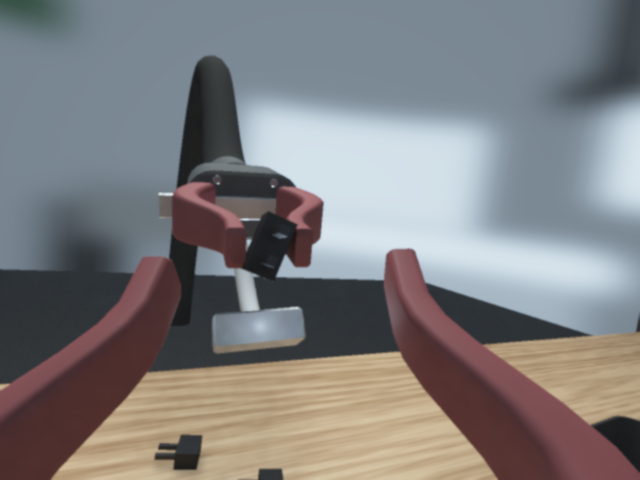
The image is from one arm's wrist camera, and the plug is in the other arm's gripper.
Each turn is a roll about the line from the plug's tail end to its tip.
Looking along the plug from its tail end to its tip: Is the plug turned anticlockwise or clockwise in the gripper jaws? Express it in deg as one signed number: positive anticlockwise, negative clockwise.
22.8
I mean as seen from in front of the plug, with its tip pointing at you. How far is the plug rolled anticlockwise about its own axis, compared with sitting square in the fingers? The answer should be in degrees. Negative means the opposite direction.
-22.8
